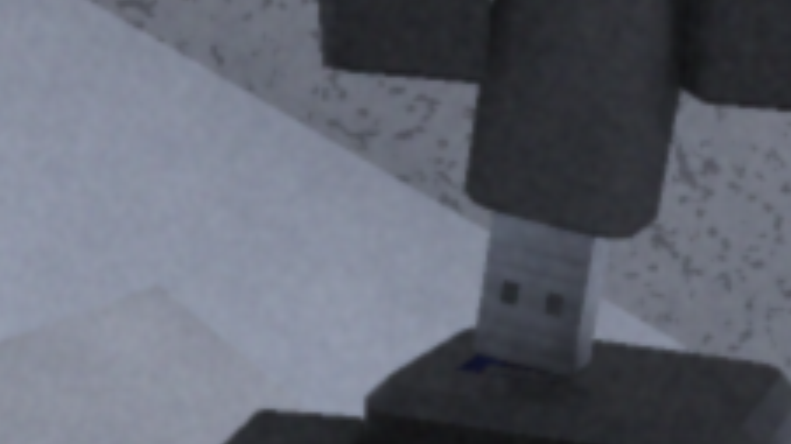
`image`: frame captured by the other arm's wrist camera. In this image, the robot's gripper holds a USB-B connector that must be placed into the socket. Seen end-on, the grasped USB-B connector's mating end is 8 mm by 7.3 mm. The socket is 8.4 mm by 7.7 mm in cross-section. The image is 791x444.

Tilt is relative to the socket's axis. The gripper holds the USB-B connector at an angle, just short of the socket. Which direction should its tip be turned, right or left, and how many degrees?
Right, 6.1 degrees

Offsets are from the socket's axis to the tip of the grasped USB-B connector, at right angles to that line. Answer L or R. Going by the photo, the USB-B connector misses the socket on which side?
R

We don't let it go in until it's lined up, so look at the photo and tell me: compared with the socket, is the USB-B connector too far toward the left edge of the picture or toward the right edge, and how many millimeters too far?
Toward the right edge, 1 mm

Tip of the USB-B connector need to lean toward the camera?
Yes

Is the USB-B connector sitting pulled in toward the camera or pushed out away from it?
Pulled in toward the camera, 2 mm.
